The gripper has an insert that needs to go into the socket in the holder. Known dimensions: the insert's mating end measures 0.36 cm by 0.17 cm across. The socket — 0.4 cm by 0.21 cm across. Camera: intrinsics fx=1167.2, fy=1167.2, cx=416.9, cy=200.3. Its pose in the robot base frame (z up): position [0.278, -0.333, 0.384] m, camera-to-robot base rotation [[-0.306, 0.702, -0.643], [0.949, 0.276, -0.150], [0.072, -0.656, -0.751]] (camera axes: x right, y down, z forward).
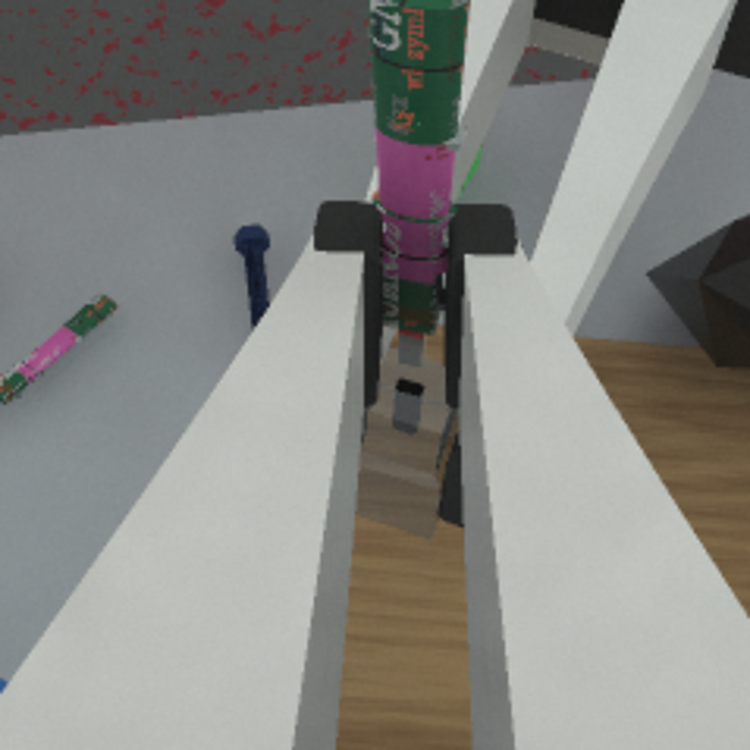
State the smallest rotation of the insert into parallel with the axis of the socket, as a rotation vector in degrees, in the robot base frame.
[-3, -1, 0]

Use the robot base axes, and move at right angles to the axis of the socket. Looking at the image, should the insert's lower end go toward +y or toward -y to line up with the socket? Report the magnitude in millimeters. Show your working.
Move to the right ≈ 0.3 mm, along [-0.21, 0.98, 0.00]
Move further from the camera ≈ 1.0 mm, along [-0.98, -0.21, 0.00]
y: 0.3 × 0.98 + 1.0 × -0.21 = 0.1 mm
Final answer: 0.1 mm +y

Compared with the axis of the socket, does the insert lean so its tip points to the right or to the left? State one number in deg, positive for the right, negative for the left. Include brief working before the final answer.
Tip at (411, 360)
50 mm back along its center line: (416, 113)
If it were straight, that would be at (440, 113)
The difference has a component of 24.4 px to the left
At about 9.02 px/mm, that's 24.4 / 9.02 = 2.7 mm
Its tail end leans asin(2.7 / 50) = 3° that way, so its tip points to the right
Final answer: +3

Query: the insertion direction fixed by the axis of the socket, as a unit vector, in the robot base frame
[0.00, 0.00, -1.00]

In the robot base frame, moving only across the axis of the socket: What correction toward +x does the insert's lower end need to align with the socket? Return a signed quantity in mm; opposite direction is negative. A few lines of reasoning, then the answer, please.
Move to the right ≈ 0.3 mm, along [-0.21, 0.98, 0.00]
Move further from the camera ≈ 1.0 mm, along [-0.98, -0.21, 0.00]
x: 0.3 × -0.21 + 1.0 × -0.98 = -1.0 mm
Final answer: -1.0

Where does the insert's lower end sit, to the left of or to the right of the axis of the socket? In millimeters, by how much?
0.3 mm left

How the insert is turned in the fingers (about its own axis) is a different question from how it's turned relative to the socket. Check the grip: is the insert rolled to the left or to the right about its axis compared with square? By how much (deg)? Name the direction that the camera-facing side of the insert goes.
Can't tell exactly from this view: somewhere between 20° left and 16° right. A closer look or another angle would help.
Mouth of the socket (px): (409, 387)
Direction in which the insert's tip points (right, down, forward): [-0.01, 0.65, 0.76]
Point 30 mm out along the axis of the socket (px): (424, 264)
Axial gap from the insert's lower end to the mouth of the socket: 8.6 mm
